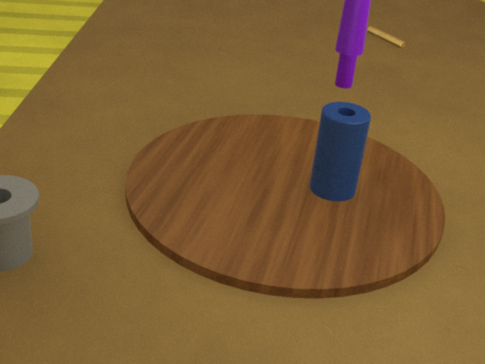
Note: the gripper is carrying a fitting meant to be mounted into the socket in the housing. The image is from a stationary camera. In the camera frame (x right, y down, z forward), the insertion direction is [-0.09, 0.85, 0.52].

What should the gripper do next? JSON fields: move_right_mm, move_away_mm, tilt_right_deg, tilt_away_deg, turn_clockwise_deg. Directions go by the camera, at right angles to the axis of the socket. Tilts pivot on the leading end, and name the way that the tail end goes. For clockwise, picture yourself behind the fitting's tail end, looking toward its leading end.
{"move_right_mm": 2.8, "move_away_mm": 6.7, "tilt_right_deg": 1, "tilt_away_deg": -3, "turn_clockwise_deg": 0}

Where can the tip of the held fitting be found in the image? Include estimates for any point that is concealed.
(343, 85)

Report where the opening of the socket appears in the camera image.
(346, 111)

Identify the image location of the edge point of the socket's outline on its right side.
(355, 113)

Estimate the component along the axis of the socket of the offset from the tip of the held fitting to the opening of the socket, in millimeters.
12.7 mm

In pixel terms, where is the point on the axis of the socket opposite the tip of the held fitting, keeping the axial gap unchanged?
(352, 79)

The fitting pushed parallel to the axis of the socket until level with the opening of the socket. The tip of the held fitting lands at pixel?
(337, 118)
